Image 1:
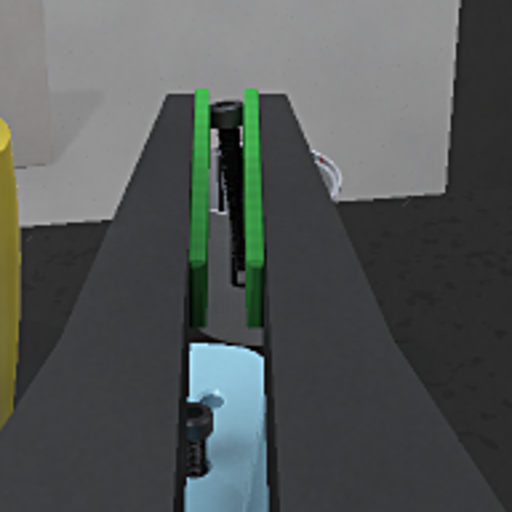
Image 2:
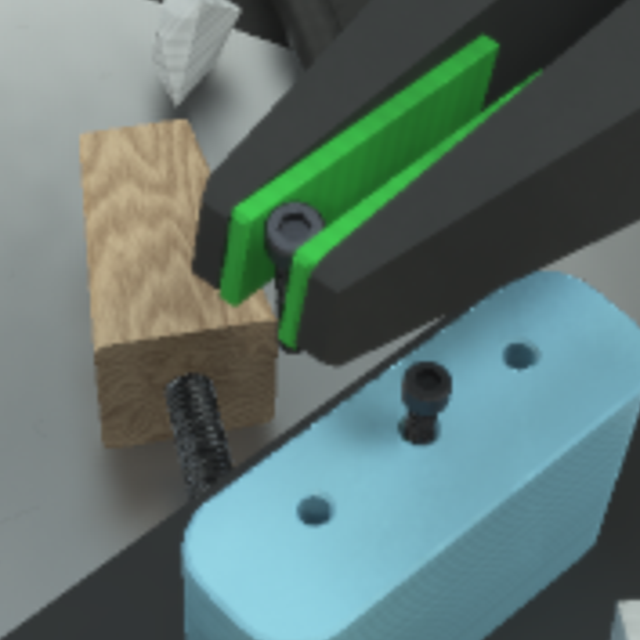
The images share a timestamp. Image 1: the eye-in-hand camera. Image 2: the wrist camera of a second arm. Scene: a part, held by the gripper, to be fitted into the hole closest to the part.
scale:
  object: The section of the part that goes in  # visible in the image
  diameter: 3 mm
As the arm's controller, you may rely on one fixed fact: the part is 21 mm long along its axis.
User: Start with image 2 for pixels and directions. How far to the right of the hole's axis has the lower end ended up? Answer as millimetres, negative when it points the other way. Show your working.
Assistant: Lower end at [293, 339], hole at [314, 508]
Gap along the axis ≈ 20.8 mm
Pushed straight in, it lands at [285, 470]
Its miss has a component of 30.9 px to the left
Scale that way ≈ 10.69 px/mm
Offset = 30.9 / 10.69 = 2.9 mm
=> -2.9
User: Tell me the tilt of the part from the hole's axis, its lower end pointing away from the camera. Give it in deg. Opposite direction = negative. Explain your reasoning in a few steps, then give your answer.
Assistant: If it were straight, the part would be seen about 36° from end-on
It's seen about 23° from end-on
Its back end leans 36 - 23 = 13° nearer to the camera, so its lower end points further from the camera
=> 13
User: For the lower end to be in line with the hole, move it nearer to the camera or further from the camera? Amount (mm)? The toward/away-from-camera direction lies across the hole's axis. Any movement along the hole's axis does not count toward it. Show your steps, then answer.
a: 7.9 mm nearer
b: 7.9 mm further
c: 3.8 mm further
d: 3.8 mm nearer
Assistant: Image 2: lower end at [293, 339], hole at [314, 508]
Image 1: lower end at [246, 268], hole at [211, 399]
Let g be the gap along the axis, d the offset away from image 2's camera, and s the offset to the right in image 2
s ≈ -2.9 mm
In image 2 it looks 14.1 mm out along the axis: 0.52 g + 0.86 d + 0.01 s = 14.1
In image 1 it looks 15.8 mm out along the axis: 0.8 g - 0.49 d - 0.35 s = 15.8
Solving: g = 20.8 mm, d = 3.8 mm
=> d
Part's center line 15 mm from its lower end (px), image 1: [231, 153]
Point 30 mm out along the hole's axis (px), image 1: [209, 198]
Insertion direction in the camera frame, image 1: [0.00, 0.92, 0.40]
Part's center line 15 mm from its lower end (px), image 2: [294, 263]
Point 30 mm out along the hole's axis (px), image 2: [330, 313]
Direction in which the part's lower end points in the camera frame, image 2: [-0.02, 0.33, 0.94]
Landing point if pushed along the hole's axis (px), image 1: [246, 405]
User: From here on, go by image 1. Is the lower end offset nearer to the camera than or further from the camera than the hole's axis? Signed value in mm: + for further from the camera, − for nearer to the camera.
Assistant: -1.4
